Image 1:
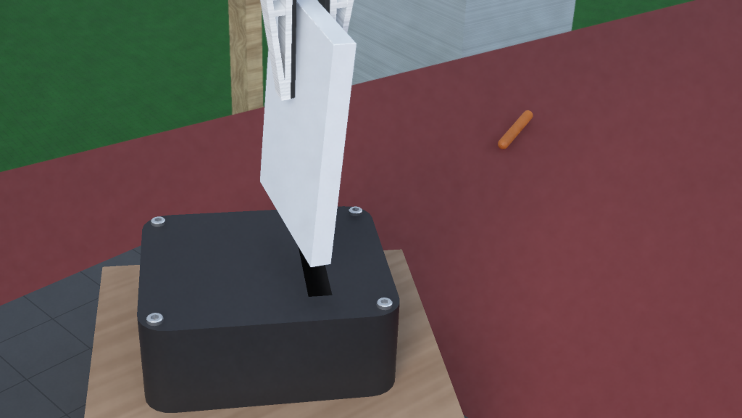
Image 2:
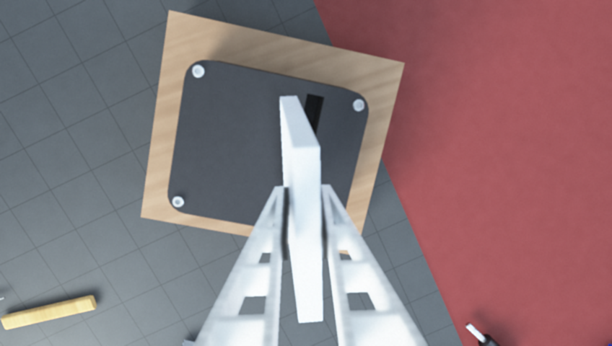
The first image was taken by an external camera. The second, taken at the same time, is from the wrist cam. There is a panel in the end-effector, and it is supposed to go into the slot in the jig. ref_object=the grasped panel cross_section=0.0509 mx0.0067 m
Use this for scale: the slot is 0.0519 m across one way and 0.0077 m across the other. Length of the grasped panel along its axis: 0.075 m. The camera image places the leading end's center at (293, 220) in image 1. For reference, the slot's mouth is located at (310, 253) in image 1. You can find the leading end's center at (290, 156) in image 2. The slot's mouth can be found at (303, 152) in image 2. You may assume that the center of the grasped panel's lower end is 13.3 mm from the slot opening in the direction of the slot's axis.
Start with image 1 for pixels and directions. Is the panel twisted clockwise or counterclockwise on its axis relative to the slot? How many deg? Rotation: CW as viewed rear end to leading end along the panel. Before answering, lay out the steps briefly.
Across its leading end, its midline runs from (283, 222) to (302, 219)
Matched to the slot, that would run from (283, 220) to (303, 220)
So it's rolled about 14° counterclockwise
Answer: counterclockwise, 14 degrees

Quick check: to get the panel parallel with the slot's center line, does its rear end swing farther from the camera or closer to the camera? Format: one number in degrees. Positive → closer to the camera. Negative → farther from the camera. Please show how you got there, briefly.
If it were straight, the panel would be seen about 60° from end-on
It's seen about 56° from end-on
Its rear end leans 60 - 56 = 4° closer to the camera, so its leading end points farther from the camera
Answer: -4

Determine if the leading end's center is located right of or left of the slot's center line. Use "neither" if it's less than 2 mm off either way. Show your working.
Leading end at (293, 220), slot at (310, 253)
Gap along the axis ≈ 13.3 mm
Pushed straight in, it lands at (293, 254)
Its miss has a component of 17.4 px left
Scale that way ≈ 2.96 px/mm
Offset = 17.4 / 2.96 = 5.9 mm
Answer: left

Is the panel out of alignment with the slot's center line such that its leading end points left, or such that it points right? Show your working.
Leading end at (293, 220)
50 mm back along its center line: (305, 85)
If it were straight, that would be at (293, 79)
The difference has a component of 12.3 px right
At about 3.28 px/mm, that's 12.3 / 3.28 = 3.8 mm
Its rear end leans asin(3.8 / 50) = 4° that way, so its leading end points left
Answer: left
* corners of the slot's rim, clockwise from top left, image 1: (292, 215), (313, 214), (332, 295), (308, 296)
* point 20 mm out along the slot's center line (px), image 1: (311, 201)
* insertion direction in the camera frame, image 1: [-0.04, 0.87, 0.49]
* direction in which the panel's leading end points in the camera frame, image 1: [-0.12, 0.83, 0.55]
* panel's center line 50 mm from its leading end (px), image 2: (300, 203)
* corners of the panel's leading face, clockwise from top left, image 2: (279, 96), (296, 95), (300, 211), (285, 212)
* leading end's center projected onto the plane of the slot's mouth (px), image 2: (290, 150)

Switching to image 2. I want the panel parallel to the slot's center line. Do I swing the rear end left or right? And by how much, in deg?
left, 3 degrees
